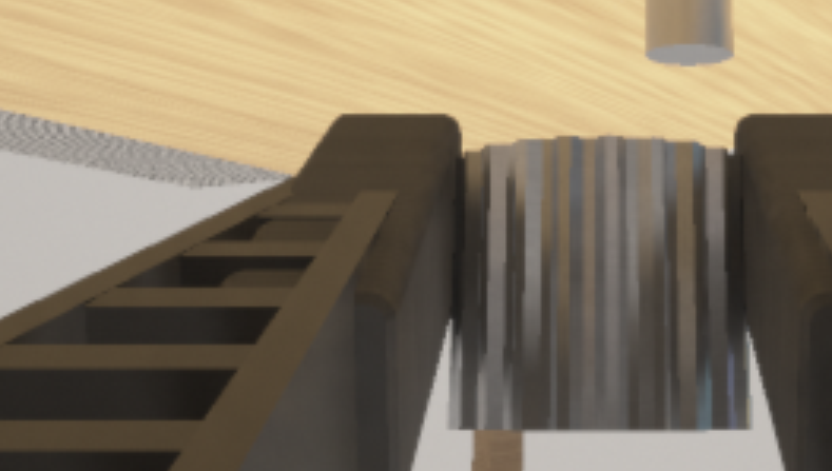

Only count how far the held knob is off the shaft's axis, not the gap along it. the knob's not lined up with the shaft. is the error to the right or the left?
to the left

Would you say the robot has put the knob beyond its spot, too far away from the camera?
Yes

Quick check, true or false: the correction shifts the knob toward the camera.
True
